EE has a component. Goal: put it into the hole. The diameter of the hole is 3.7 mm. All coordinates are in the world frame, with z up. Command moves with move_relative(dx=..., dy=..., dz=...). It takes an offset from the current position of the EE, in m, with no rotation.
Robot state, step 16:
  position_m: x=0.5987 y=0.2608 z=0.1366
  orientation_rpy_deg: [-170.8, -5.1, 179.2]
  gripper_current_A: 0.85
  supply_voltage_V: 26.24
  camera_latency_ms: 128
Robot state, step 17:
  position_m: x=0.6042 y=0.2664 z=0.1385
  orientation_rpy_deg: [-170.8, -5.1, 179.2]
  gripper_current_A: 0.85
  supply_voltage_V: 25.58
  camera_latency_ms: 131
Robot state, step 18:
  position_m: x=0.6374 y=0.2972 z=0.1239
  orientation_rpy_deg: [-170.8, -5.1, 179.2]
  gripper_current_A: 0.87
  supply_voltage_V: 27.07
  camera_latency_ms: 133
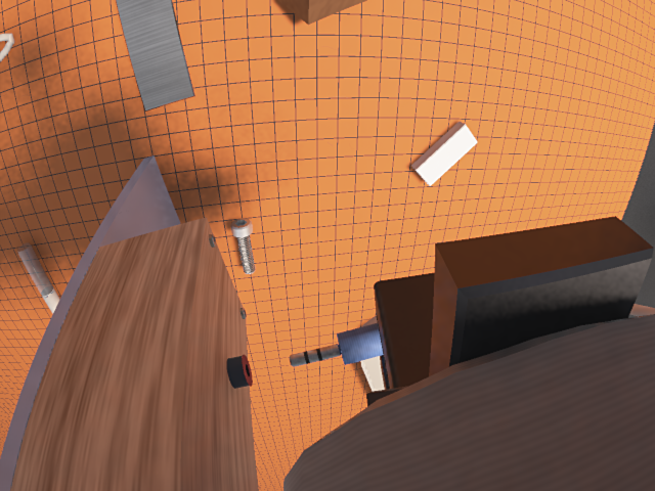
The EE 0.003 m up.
move_relative(dx=0.0000, dy=0.0000, dz=0.0030)
